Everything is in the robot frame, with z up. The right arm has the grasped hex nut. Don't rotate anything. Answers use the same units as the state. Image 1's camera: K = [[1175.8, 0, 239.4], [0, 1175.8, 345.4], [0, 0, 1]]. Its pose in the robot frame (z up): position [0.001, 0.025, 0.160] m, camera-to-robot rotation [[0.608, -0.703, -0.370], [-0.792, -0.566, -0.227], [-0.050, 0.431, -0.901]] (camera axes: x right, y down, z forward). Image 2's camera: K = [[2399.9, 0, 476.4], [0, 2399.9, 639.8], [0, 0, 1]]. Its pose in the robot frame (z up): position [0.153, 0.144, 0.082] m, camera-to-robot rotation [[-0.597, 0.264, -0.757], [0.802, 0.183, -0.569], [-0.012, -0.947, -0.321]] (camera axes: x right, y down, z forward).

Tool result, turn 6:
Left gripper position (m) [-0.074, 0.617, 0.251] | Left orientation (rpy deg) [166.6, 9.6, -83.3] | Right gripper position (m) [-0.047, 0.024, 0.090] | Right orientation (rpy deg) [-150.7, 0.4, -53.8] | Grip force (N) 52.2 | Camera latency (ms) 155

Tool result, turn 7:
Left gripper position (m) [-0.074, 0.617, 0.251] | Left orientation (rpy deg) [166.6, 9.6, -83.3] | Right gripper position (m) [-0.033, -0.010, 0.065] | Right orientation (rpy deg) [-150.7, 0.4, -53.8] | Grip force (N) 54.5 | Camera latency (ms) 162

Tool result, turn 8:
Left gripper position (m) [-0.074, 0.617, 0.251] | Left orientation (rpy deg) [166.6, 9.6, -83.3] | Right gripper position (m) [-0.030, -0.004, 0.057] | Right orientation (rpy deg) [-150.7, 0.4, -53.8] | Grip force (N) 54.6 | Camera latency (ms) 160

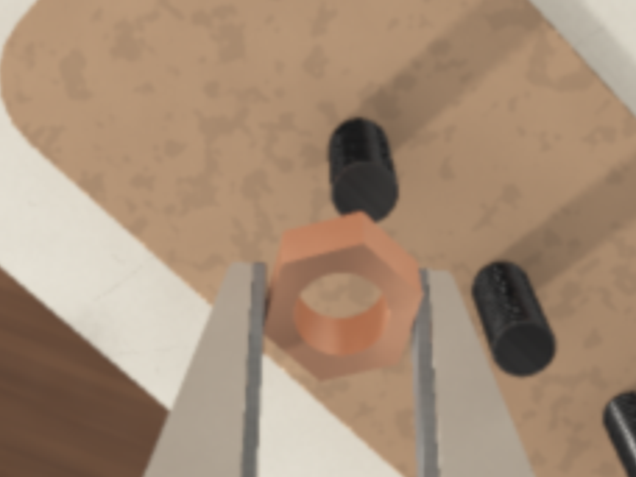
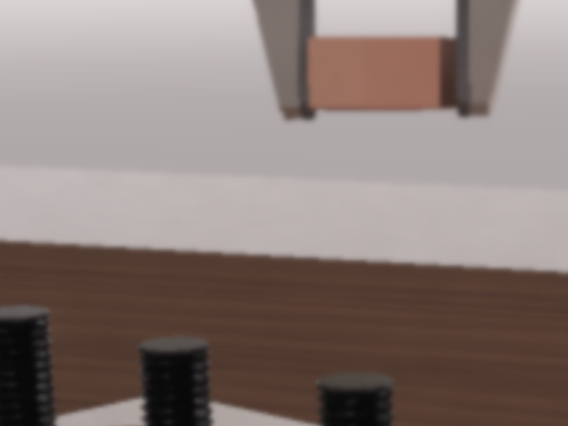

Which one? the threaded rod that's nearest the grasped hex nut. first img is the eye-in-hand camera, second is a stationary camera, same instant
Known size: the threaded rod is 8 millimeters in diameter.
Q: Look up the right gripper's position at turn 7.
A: [-0.033, -0.010, 0.065]

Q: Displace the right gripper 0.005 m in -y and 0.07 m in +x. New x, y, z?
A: [0.040, -0.009, 0.057]
